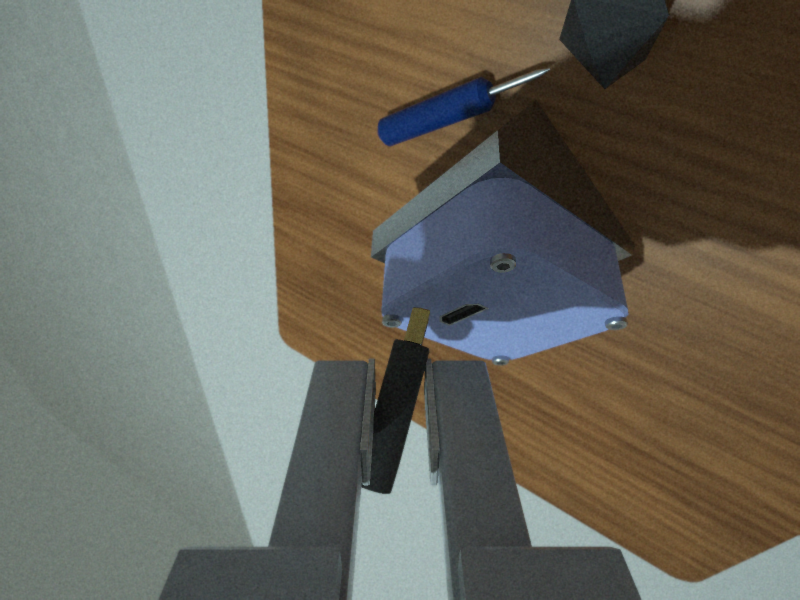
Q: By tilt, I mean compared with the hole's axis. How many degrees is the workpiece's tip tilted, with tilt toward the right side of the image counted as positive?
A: 14°

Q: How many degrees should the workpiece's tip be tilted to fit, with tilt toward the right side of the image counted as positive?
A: -14°

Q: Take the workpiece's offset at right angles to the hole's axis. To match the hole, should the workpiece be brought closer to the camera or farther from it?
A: Farther

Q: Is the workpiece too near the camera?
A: Yes

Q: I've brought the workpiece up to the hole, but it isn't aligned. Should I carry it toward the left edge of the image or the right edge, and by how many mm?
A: The right edge, 10.7 mm

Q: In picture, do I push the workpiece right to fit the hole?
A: Yes

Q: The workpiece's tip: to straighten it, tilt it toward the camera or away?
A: Away, by 17°.

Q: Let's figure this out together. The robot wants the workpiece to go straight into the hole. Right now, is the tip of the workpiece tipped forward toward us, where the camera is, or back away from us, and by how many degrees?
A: Forward toward us, 17 degrees.
